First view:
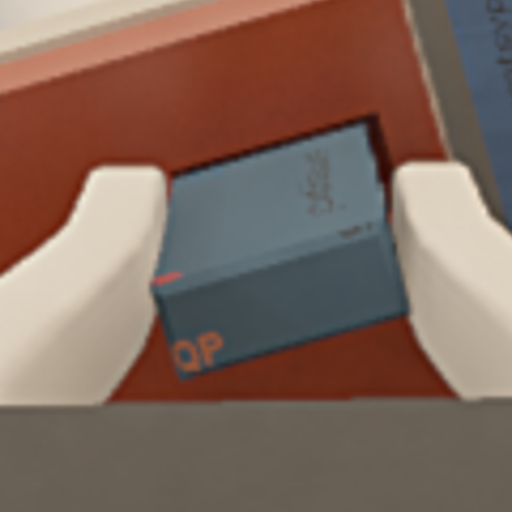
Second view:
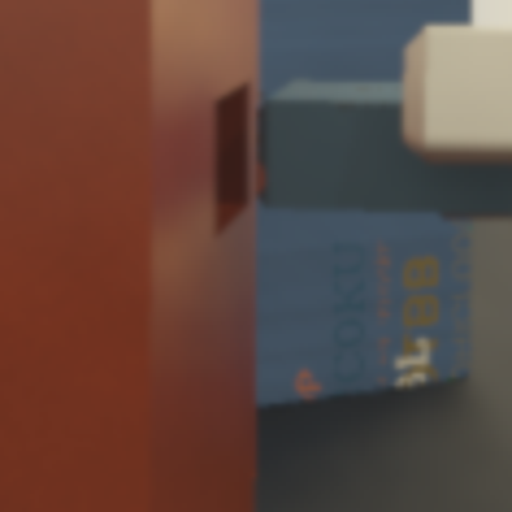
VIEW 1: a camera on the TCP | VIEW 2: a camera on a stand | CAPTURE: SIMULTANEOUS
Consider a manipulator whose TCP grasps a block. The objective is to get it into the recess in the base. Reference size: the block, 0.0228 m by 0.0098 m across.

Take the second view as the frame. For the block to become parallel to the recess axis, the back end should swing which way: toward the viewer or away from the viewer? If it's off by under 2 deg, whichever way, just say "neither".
neither
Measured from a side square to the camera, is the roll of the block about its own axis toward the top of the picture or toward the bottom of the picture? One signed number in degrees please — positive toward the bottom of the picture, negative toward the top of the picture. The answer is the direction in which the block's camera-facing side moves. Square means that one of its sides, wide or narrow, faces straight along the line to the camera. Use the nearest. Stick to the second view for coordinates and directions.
+6
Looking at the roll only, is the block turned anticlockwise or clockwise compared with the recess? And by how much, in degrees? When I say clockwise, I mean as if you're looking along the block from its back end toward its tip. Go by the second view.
0 deg
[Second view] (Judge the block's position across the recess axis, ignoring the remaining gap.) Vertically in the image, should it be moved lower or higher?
Lower
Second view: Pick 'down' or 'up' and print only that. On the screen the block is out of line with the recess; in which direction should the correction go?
down
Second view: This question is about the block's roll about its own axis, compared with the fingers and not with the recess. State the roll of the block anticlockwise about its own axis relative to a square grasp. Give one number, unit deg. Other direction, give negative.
+16
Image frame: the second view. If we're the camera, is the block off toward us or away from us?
toward us
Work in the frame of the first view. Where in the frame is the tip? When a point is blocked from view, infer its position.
(280, 189)
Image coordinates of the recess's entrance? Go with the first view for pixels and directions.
(288, 190)
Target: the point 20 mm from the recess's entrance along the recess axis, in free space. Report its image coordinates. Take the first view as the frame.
(290, 245)
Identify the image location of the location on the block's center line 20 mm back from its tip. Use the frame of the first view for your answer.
(280, 245)
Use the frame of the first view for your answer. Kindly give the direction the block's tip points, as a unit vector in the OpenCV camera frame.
[-0.03, -0.20, 0.98]
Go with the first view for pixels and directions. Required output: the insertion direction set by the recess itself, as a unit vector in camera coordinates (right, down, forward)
[-0.03, -0.19, 0.98]
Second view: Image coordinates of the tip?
(270, 141)
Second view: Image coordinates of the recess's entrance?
(233, 155)
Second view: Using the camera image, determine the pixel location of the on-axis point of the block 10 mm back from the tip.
(376, 144)
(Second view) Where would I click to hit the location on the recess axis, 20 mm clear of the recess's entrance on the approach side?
(445, 160)
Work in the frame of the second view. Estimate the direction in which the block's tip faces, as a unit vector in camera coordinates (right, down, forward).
[-0.99, -0.01, 0.16]
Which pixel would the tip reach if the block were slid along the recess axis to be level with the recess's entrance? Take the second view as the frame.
(232, 140)
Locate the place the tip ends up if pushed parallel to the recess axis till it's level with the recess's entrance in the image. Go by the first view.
(280, 180)
